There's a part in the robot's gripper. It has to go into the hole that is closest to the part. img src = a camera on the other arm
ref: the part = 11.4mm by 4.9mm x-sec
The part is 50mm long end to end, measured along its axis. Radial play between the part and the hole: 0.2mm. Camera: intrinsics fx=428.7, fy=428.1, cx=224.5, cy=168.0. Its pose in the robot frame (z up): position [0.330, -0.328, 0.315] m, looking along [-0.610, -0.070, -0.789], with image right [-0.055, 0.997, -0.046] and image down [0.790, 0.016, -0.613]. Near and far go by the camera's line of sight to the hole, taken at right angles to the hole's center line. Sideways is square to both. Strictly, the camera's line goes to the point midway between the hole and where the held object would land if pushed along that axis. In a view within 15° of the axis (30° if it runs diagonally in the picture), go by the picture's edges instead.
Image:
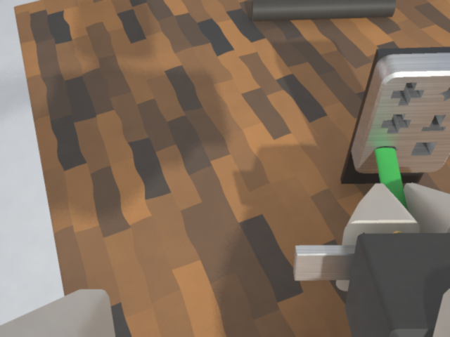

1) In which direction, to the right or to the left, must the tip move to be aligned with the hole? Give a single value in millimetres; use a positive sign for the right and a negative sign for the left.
0.6
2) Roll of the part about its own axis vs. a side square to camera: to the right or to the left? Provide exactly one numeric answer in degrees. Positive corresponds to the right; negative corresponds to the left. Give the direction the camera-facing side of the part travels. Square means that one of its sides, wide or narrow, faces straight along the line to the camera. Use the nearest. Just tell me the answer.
21
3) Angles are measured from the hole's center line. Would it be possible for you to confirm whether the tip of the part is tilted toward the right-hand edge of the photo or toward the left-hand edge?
It is tilted toward the right-hand edge.
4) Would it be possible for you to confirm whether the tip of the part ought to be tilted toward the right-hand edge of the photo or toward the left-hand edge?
It ought to be tilted toward the left-hand edge.
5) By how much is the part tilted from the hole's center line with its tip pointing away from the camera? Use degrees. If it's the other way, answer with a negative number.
-6
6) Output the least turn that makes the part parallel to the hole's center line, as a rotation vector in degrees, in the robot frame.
[0, -7, 1]
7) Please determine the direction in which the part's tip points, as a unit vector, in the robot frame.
[-0.99, -0.02, 0.12]
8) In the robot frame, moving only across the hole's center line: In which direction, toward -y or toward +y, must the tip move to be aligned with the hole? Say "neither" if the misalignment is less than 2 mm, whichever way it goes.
neither
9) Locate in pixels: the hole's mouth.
x=385, y=149
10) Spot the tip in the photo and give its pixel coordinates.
x=384, y=150
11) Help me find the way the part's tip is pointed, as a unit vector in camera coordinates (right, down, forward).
[0.03, -0.86, 0.52]
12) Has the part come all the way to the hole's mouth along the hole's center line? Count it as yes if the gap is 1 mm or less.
Yes
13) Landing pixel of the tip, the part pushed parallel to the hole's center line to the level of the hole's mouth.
x=384, y=149
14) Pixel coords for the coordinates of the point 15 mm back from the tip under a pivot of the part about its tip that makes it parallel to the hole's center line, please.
x=390, y=171
